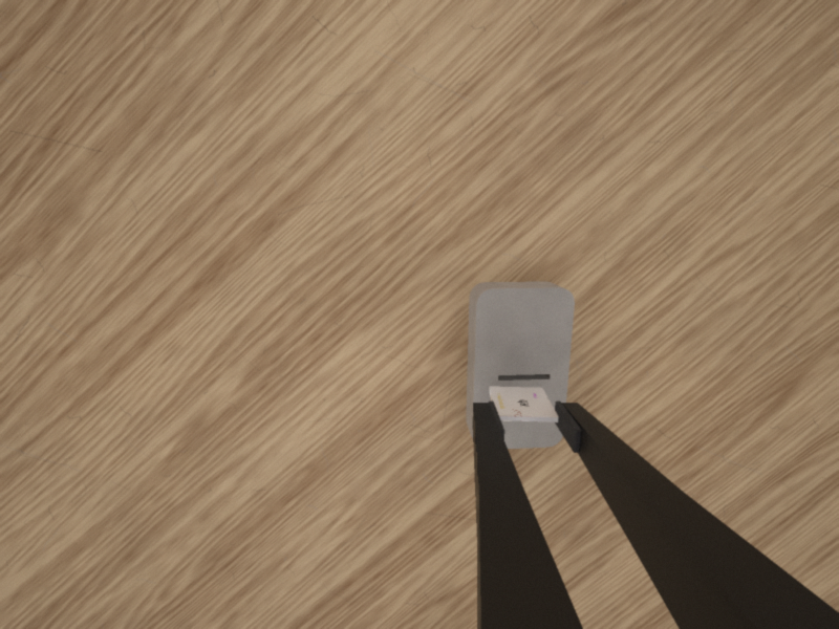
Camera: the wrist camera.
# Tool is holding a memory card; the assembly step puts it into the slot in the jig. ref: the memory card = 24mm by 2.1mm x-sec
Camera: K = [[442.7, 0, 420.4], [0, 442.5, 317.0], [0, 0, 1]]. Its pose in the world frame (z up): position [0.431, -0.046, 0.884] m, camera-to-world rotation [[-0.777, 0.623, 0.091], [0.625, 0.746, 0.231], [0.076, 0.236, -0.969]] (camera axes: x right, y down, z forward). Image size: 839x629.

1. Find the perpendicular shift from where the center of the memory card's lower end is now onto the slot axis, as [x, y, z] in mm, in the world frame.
[-6.4, -0.1, 0.0]

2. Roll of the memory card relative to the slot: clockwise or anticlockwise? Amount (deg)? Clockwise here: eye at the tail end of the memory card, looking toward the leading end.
0 degrees

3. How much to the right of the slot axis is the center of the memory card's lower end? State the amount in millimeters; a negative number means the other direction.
-5

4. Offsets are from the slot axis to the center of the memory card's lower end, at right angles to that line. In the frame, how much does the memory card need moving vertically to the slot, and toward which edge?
4 mm, toward the top edge

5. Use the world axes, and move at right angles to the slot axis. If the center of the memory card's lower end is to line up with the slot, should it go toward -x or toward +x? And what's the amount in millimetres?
-x, 6 mm

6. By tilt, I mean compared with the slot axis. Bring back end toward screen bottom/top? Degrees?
Toward screen bottom, 2°

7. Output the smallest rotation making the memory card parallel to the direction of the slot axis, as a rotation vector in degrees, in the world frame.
[-7, -5, 0]

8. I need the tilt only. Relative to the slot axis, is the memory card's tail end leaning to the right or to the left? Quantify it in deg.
left, 8 degrees

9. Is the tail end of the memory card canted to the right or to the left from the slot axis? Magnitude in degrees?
left, 8 degrees
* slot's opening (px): (524, 377)
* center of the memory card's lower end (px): (515, 388)
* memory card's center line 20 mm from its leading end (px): (522, 406)
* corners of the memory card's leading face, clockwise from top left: (489, 386), (542, 387), (542, 391), (489, 390)
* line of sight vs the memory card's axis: 22 degrees
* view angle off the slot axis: 27 degrees
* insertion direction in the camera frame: [-0.08, -0.24, 0.97]
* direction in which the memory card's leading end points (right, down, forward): [0.07, -0.21, 0.98]
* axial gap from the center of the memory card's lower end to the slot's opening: 4 mm
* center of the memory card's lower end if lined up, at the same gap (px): (526, 380)
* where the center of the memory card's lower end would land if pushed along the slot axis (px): (513, 386)
